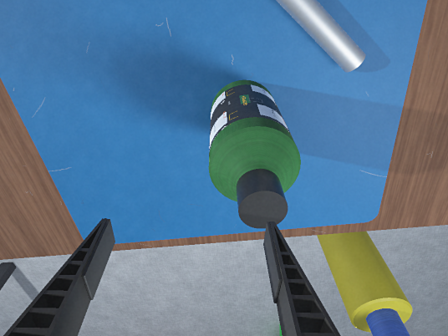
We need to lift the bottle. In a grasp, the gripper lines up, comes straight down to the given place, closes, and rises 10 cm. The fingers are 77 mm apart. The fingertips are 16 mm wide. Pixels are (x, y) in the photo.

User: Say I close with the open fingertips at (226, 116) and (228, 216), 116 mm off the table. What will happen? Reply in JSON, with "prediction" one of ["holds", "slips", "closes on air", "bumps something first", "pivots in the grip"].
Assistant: {"prediction": "slips"}
